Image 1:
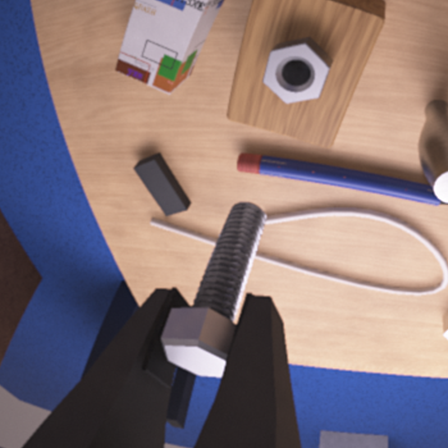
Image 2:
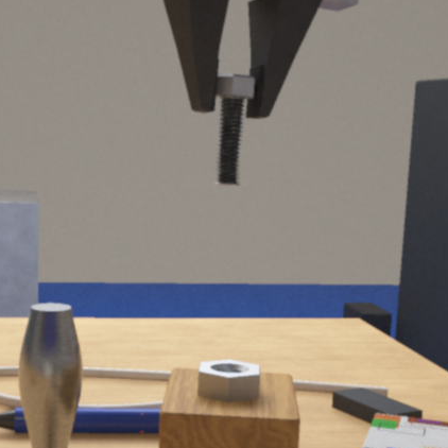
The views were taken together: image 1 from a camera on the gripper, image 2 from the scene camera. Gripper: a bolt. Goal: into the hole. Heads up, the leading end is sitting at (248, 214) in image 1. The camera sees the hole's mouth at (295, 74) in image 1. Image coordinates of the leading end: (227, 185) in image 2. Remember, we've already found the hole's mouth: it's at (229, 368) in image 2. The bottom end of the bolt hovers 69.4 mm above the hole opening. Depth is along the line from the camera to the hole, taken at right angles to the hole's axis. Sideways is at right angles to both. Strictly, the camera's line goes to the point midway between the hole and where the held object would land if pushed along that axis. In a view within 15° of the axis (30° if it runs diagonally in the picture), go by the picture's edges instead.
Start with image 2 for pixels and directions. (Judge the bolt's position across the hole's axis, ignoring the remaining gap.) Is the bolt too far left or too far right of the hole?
left
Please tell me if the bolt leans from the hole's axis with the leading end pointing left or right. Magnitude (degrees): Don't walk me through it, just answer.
1° left
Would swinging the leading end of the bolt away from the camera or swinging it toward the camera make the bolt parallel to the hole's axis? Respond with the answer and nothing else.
Away
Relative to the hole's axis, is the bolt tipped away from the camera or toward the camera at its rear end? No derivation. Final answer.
Away
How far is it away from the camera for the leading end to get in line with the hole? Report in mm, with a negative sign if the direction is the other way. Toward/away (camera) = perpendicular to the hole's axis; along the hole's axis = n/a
-10
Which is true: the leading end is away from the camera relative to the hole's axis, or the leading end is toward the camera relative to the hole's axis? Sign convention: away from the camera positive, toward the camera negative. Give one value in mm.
10
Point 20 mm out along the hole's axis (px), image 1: (283, 94)
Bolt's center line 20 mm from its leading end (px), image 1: (225, 277)
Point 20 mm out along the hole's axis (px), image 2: (232, 317)
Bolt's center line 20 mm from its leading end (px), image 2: (230, 132)
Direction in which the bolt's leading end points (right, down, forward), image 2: [-0.05, 0.99, 0.14]
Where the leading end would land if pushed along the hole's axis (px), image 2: (219, 360)
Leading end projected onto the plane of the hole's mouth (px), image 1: (298, 100)
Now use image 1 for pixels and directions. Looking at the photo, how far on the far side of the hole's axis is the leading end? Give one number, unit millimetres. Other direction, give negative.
9
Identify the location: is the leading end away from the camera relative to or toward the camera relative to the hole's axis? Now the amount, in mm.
9 mm away
